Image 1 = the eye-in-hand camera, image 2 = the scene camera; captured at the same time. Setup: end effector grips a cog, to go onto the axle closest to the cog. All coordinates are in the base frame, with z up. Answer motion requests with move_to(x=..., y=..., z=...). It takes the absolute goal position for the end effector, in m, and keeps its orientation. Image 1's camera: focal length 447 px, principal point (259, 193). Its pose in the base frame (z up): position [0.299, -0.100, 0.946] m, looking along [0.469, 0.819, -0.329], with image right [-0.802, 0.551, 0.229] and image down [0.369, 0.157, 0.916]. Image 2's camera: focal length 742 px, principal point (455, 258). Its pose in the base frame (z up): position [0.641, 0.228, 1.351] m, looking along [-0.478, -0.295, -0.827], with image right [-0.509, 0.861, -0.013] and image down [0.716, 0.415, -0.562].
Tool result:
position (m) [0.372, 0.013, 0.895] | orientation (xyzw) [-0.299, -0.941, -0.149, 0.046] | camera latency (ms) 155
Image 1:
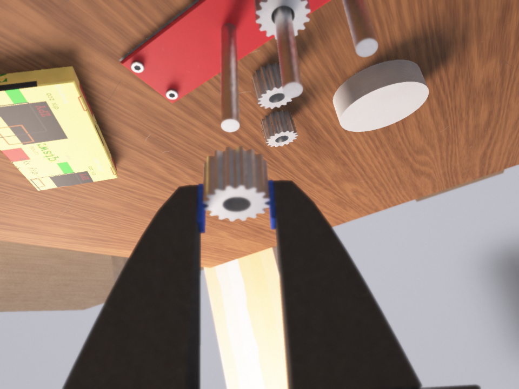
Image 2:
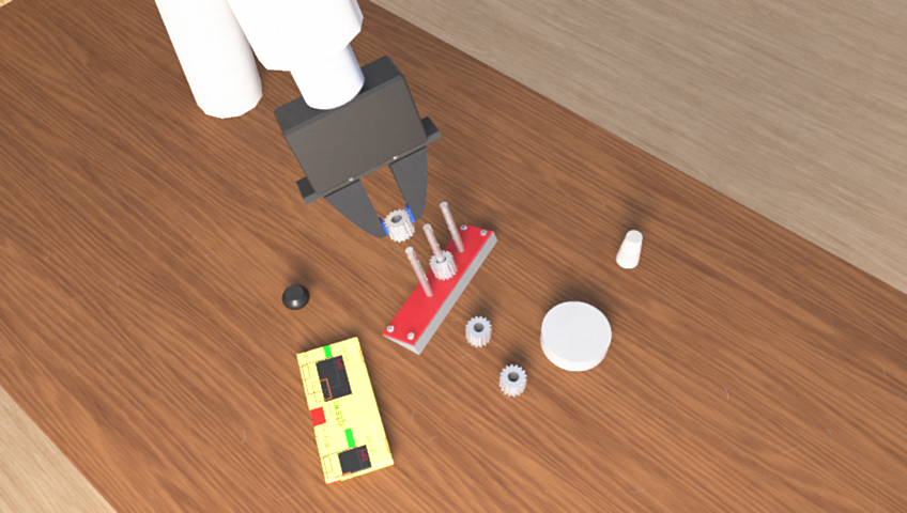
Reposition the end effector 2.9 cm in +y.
move_to(x=0.372, y=0.042, z=0.895)
